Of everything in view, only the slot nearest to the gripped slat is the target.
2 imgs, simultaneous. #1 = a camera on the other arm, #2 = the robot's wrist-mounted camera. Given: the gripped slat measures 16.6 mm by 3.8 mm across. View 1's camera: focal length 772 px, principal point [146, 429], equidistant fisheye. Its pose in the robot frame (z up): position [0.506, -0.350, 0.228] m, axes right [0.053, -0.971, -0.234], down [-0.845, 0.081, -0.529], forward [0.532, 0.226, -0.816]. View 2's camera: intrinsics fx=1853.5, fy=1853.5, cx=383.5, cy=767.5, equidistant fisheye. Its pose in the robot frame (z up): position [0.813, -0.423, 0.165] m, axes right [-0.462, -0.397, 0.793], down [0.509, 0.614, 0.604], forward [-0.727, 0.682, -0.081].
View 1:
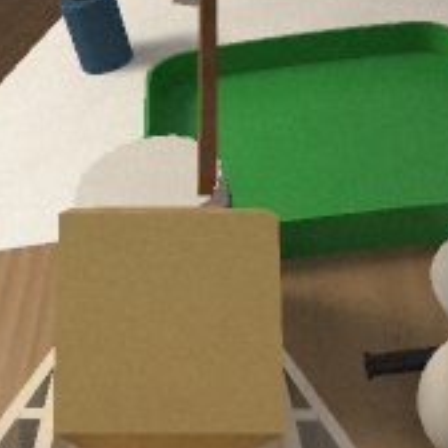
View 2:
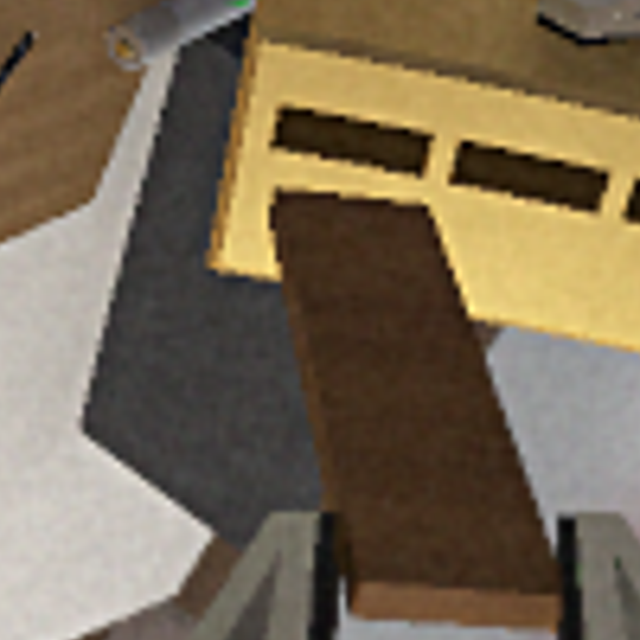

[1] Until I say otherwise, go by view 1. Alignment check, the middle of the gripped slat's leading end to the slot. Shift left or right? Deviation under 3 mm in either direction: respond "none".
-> Left

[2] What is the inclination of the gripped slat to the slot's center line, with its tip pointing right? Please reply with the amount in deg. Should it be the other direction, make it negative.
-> -1

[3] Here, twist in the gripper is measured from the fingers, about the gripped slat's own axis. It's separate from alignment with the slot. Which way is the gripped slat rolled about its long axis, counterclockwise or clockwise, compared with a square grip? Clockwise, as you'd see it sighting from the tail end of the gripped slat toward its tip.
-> Clockwise

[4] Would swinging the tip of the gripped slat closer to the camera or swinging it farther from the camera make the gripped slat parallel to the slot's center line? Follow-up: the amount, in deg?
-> Closer, 10 degrees

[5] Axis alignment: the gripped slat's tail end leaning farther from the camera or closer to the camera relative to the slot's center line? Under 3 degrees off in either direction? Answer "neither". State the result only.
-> Closer
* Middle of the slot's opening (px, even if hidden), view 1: [189, 300]
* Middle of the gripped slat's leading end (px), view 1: [206, 188]
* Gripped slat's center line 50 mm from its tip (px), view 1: [207, 1]
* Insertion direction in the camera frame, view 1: [-0.01, 1.00, -0.09]
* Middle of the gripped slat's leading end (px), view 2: [348, 210]
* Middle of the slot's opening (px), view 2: [351, 140]
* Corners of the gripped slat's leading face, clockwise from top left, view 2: [273, 185], [428, 203], [421, 235], [267, 218]
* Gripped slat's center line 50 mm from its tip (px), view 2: [424, 480]
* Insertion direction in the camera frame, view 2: [0.03, -0.68, 0.73]
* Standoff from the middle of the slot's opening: 28 mm
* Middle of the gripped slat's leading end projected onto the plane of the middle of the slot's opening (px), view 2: [359, 109]
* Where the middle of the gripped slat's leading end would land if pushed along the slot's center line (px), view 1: [208, 300]

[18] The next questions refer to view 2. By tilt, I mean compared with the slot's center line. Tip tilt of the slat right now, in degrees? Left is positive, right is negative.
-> +10°

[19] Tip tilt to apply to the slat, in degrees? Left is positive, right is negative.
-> -10°

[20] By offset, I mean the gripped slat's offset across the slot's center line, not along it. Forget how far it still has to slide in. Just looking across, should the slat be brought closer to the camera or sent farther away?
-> farther away

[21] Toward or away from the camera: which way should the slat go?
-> Away from the camera
